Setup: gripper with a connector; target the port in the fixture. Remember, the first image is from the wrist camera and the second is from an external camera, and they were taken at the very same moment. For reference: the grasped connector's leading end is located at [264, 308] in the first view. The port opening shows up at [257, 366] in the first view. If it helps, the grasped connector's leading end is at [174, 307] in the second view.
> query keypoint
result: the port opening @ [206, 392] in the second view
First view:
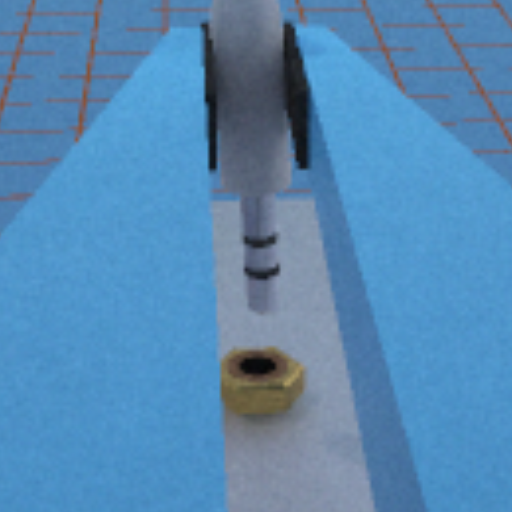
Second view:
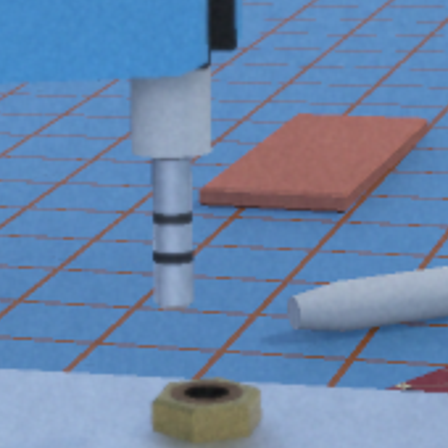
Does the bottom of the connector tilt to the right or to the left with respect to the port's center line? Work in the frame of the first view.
Right

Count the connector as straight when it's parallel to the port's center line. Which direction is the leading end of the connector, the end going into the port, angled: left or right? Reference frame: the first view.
right

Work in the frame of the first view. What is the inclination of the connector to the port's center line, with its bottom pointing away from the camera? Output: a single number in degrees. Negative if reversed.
1

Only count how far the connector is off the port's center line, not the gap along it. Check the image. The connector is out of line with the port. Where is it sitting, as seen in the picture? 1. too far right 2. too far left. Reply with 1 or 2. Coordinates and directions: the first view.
1

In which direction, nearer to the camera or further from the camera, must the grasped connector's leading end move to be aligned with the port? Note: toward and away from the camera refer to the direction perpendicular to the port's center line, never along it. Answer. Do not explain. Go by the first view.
Further

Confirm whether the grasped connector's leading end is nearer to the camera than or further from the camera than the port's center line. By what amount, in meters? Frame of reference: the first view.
Nearer, 0.003 m

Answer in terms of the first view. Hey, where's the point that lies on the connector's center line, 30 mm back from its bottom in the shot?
[246, 29]

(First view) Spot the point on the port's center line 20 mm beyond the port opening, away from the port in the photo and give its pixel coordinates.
[257, 190]

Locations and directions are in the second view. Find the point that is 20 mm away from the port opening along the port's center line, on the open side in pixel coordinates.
[200, 174]

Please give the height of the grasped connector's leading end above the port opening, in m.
0.008 m

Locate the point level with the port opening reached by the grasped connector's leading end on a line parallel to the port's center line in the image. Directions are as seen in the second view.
[176, 392]

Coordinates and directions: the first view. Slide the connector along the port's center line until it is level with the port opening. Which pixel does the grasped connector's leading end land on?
[264, 378]
